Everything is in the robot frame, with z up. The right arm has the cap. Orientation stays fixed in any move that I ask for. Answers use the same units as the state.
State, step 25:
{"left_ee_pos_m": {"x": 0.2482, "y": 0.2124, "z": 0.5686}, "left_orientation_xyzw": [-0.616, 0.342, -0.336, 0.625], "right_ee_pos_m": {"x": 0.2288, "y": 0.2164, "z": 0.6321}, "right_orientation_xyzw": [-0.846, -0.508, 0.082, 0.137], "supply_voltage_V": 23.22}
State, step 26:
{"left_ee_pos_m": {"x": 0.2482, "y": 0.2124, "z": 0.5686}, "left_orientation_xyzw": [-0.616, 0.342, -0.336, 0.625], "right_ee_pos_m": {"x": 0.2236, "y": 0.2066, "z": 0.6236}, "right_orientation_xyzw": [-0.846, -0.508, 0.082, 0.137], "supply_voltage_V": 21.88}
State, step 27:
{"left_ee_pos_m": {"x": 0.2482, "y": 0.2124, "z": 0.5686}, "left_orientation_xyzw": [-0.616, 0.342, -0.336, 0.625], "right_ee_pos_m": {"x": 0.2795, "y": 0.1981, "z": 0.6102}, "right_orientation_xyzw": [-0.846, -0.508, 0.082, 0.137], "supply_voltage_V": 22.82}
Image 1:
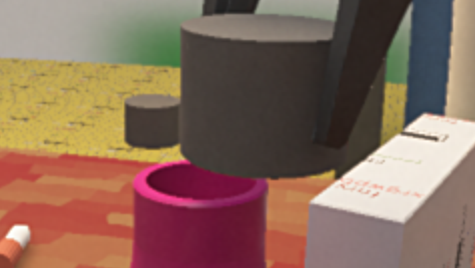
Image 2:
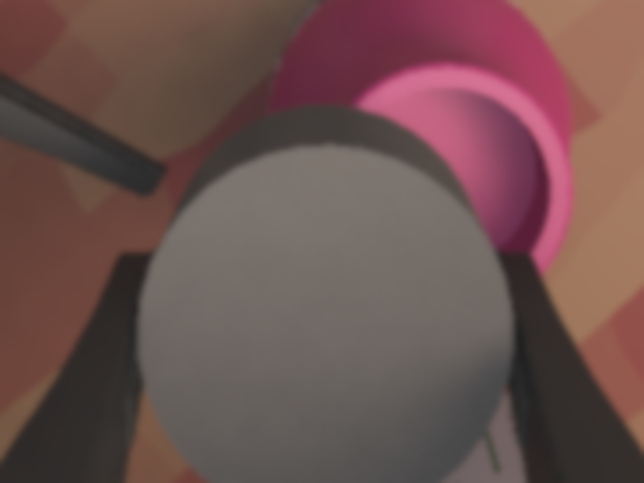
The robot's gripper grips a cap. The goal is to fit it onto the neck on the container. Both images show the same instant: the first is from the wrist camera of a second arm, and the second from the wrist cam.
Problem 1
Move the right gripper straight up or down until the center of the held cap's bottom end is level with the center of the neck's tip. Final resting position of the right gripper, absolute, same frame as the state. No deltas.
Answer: {"x": 0.2795, "y": 0.1981, "z": 0.6014}
